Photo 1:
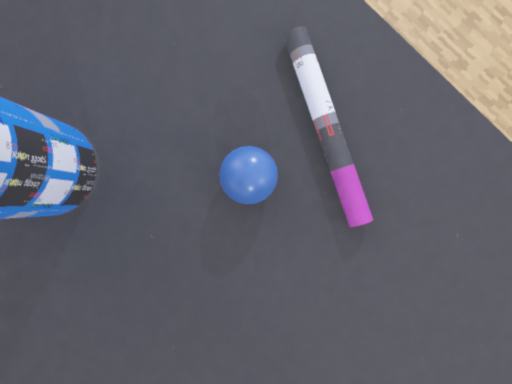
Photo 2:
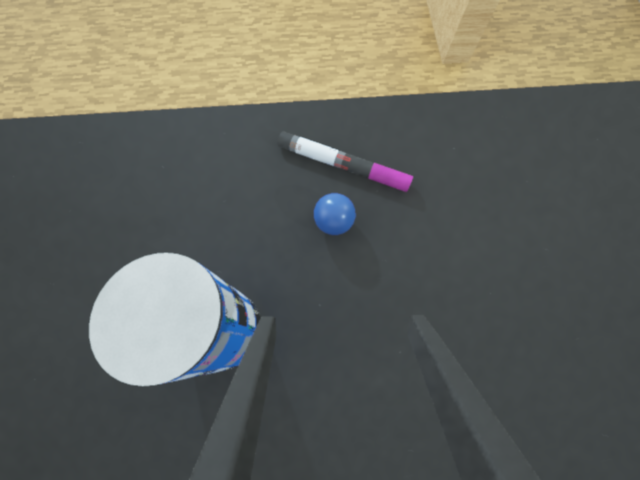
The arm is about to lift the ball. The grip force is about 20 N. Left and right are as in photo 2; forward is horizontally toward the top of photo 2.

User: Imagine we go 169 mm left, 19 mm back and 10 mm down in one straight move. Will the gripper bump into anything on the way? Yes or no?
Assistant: Yes
